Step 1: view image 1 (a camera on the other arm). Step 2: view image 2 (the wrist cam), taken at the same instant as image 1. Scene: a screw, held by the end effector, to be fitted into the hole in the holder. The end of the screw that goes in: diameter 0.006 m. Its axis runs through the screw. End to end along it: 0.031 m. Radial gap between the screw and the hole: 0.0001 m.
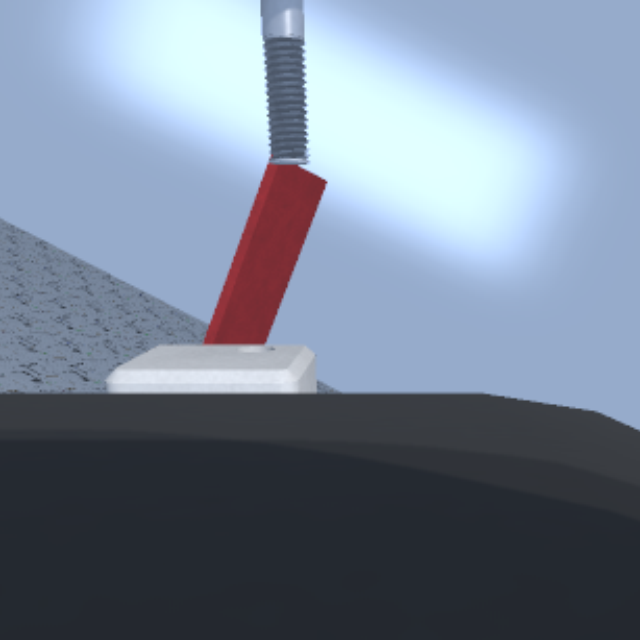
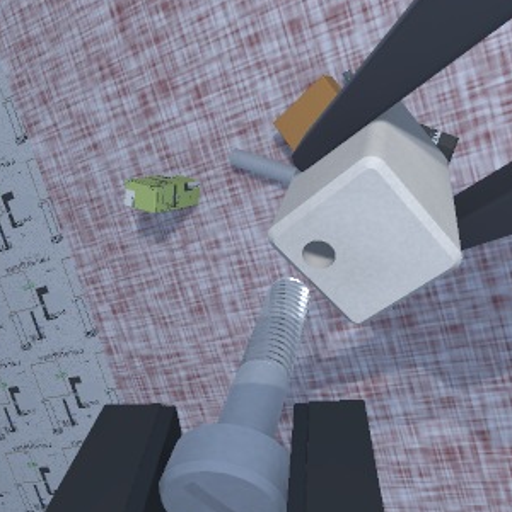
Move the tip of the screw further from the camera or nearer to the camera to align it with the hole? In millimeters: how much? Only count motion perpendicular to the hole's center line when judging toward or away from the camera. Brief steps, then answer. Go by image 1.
Image 1: tip at [289, 163], hole at [255, 349]
Image 2: tip at [290, 294], hole at [318, 255]
Let g be the gap along the axis, d the offset away from image 1's camera, and s the offset to the right in image 1
s ≈ 6.7 mm
In image 1 it looks 26.1 mm out along the axis: 0.99 g + 0.15 d = 26.1
In image 2 it looks 6.0 mm out along the axis: 0.54 g + 0.76 d - 0.37 s = 6.0
Solving: g = 27.6 mm, d = -8.5 mm
=> Further, 8.5 mm
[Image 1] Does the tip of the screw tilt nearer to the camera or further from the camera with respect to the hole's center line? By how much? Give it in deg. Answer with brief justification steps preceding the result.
If it were straight, the screw would be seen about 93° from end-on
It's seen about 94° from end-on
Its tail end leans 94 - 93 = 1° further from the camera, so its tip points nearer to the camera
=> Nearer, 1°
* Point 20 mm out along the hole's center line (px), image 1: [247, 219]
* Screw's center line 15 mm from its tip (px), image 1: [284, 46]
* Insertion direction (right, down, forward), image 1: [0.00, 0.94, 0.34]
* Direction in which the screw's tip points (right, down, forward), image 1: [0.01, 0.95, 0.32]
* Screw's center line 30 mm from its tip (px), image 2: [224, 496]
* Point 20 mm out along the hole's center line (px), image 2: [300, 321]
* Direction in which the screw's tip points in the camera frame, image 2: [0.09, -0.54, 0.84]
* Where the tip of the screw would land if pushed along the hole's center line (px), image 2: [319, 202]
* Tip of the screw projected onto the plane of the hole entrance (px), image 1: [298, 356]
